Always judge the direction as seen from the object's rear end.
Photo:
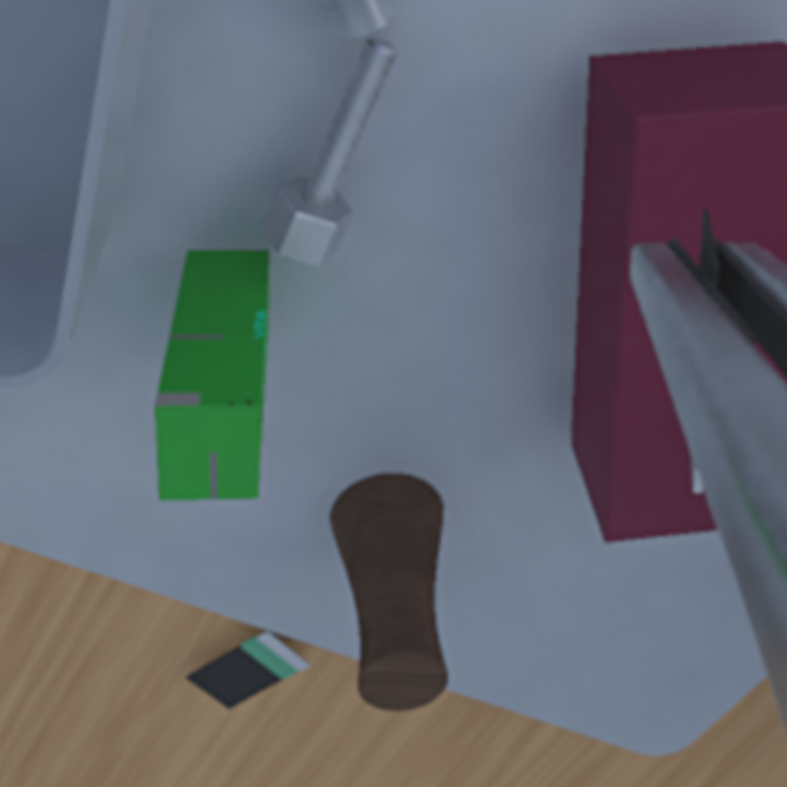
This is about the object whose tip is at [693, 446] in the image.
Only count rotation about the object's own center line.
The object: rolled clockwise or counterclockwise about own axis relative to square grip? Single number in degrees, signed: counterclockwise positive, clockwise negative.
-16
